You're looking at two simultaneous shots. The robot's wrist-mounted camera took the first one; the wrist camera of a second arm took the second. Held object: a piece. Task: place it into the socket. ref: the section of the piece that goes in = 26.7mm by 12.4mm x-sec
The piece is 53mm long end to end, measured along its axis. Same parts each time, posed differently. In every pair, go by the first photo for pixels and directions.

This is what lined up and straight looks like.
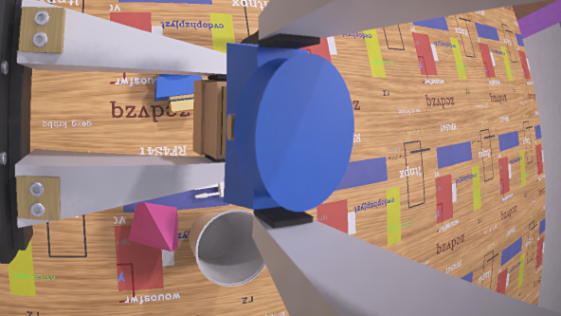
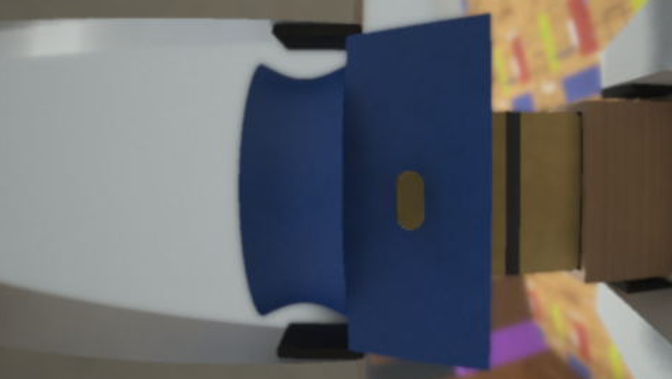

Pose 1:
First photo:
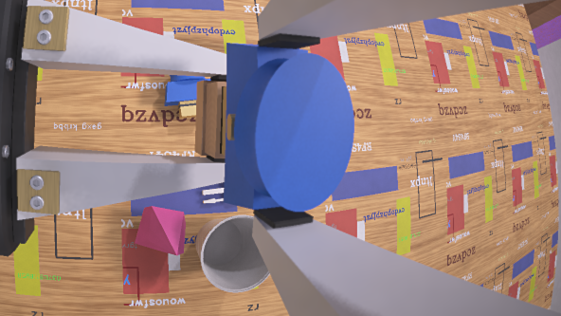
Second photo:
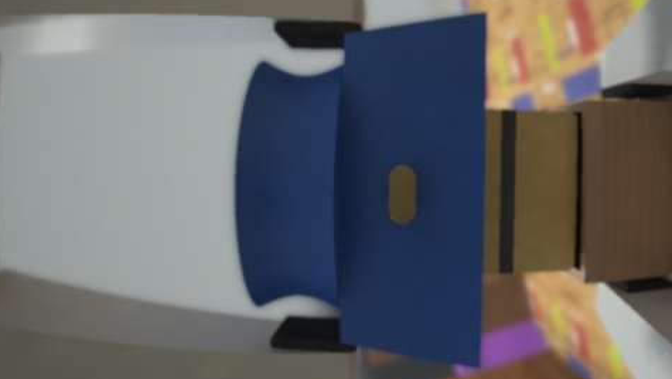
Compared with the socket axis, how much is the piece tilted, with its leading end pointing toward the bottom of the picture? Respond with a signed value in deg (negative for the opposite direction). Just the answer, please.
-1

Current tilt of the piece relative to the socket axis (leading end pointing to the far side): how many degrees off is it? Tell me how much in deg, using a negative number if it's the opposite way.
-3

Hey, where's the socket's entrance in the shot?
[235, 120]

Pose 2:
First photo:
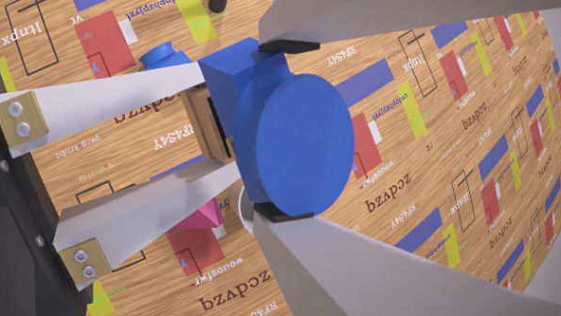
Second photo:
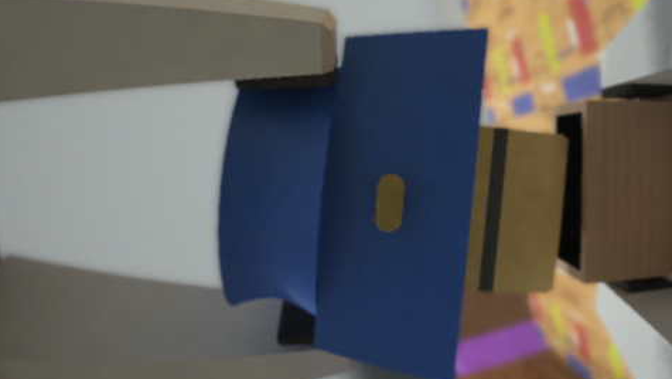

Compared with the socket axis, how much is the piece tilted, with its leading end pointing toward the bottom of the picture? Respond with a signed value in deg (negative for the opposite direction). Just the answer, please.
-5

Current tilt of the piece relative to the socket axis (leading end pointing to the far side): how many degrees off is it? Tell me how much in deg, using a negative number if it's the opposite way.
-3

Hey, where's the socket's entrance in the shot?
[231, 122]

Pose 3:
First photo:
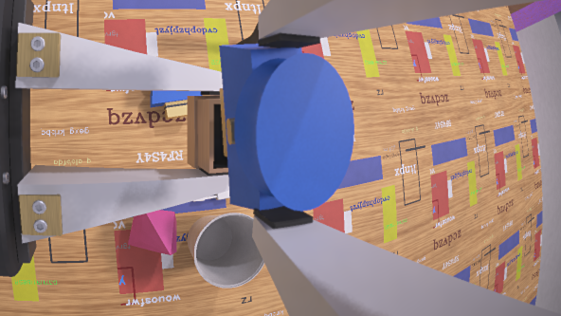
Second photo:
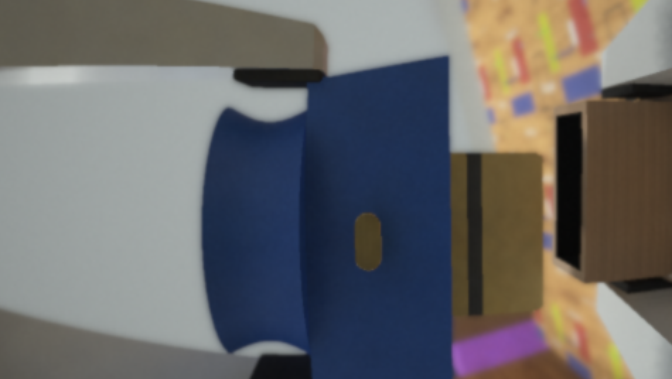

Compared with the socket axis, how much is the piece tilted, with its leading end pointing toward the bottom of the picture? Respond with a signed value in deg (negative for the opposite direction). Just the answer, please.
0

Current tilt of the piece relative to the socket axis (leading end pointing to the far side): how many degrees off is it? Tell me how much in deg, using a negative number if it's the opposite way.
0

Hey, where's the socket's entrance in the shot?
[227, 136]

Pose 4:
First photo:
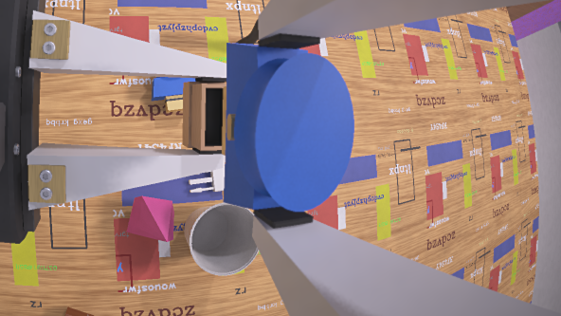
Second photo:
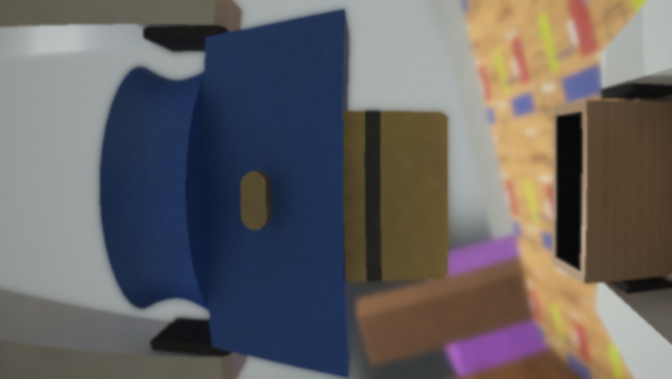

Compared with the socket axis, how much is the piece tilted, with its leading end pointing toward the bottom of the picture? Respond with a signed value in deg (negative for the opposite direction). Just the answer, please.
0

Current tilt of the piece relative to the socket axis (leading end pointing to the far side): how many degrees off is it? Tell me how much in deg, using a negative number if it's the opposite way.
0

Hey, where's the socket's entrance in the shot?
[218, 117]
